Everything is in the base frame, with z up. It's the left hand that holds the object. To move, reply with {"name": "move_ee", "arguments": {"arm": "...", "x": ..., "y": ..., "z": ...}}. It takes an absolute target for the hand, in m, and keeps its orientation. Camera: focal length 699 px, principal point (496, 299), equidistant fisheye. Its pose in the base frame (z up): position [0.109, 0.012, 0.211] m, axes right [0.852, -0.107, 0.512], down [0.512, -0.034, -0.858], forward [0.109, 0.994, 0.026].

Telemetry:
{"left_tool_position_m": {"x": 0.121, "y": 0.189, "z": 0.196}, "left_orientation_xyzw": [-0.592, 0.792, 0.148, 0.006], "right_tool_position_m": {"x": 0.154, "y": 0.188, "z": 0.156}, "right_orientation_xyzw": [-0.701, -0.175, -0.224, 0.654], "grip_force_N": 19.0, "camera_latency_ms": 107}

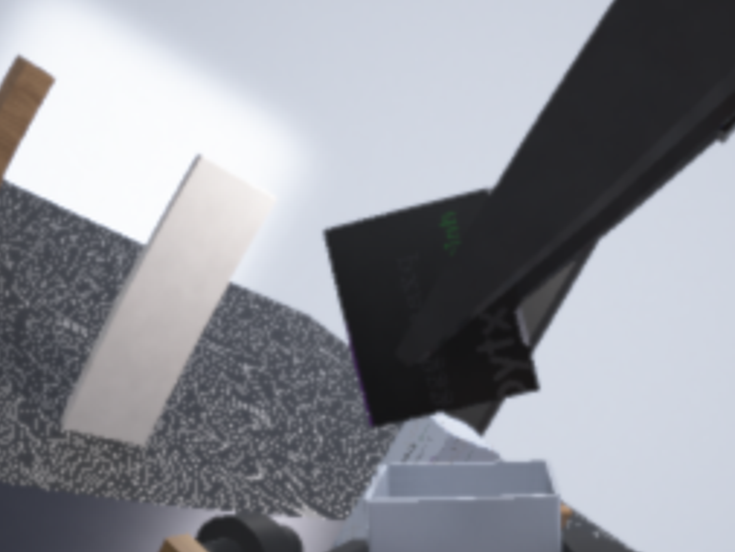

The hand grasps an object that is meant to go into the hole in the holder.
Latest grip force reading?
19.0 N
